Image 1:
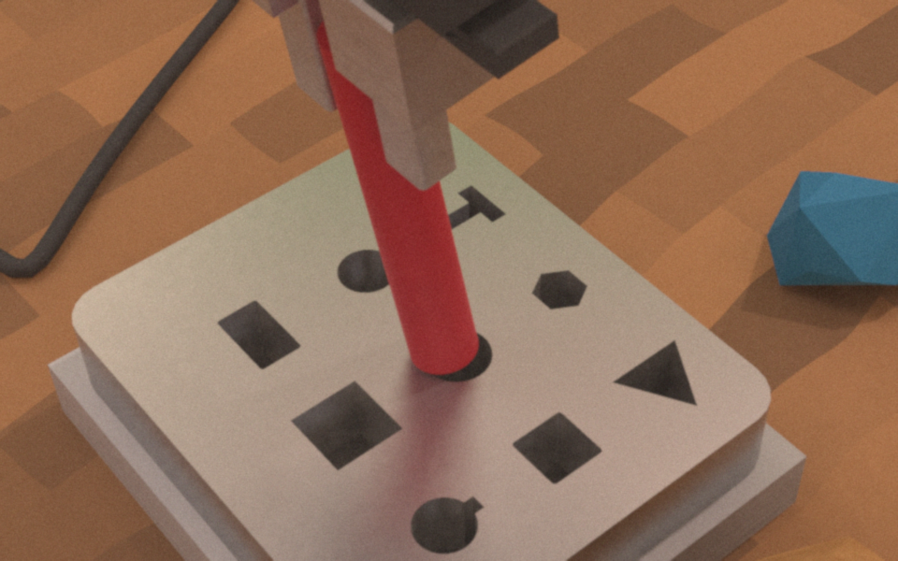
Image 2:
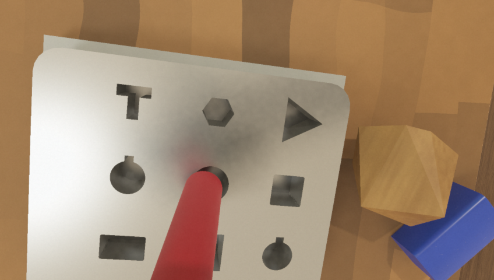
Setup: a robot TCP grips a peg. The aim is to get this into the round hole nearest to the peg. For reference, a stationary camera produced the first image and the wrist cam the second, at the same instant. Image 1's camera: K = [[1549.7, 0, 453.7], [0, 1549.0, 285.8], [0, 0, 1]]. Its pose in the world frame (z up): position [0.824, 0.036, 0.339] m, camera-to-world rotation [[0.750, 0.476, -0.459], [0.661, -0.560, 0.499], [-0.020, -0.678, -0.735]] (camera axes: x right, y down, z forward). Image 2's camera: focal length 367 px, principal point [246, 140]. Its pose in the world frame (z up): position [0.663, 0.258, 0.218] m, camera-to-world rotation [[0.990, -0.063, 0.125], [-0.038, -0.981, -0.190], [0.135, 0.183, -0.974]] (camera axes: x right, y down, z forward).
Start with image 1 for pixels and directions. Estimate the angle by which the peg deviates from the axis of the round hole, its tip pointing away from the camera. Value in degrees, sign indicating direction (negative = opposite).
-1
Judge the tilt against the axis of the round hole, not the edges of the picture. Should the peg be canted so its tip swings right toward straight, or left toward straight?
Left
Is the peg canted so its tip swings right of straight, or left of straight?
Right
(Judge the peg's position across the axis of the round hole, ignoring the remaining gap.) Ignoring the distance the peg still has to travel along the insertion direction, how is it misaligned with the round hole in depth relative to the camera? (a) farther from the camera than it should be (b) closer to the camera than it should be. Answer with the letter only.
a
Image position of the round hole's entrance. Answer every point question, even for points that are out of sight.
[457, 354]
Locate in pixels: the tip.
[444, 347]
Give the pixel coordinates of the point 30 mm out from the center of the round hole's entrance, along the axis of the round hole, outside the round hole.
[454, 266]
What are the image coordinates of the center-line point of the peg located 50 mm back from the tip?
[402, 193]
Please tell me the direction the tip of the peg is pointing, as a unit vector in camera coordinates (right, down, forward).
[0.17, 0.68, 0.72]
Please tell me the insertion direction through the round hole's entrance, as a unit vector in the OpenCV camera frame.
[0.02, 0.68, 0.73]
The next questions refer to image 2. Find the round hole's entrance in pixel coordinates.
[210, 184]
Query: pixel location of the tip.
[203, 188]
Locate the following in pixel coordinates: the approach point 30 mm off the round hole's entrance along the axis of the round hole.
[213, 209]
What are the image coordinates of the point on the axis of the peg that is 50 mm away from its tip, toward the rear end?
[188, 254]
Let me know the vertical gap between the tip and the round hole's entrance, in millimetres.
1.4 mm
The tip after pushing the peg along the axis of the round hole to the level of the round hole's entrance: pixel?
[203, 187]
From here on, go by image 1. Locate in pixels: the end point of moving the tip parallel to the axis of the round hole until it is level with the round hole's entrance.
[444, 351]
